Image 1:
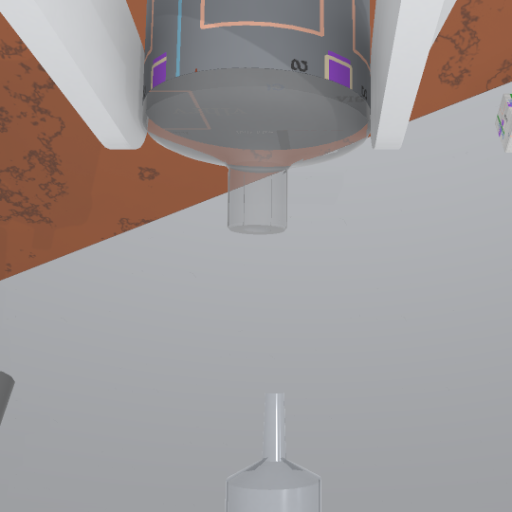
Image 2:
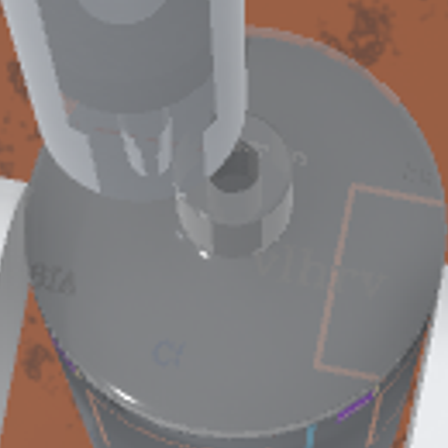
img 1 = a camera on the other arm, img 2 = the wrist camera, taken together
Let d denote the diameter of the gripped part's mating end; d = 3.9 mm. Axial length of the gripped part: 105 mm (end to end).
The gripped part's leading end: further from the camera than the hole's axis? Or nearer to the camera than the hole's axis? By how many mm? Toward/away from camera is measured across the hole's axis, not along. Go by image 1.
10.0 mm nearer
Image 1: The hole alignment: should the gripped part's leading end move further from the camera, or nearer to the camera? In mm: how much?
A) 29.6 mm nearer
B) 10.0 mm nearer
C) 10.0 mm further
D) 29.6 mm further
C
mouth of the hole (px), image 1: (257,229)
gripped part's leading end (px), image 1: (274,392)
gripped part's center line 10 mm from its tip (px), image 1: (274,456)
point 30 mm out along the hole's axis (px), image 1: (254,396)
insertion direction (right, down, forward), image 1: [0.00, -0.99, 0.13]
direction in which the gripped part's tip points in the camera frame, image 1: [0.00, -0.99, 0.13]
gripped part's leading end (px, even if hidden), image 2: (150,158)
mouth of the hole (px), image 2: (233,166)
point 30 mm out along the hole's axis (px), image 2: (228,48)
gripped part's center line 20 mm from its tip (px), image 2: (136,69)
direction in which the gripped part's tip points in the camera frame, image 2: [-0.02, 0.25, 0.97]
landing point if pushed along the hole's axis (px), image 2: (165,257)
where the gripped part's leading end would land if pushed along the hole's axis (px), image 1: (276,219)
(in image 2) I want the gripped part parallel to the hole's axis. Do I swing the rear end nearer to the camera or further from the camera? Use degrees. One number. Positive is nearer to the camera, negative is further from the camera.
0
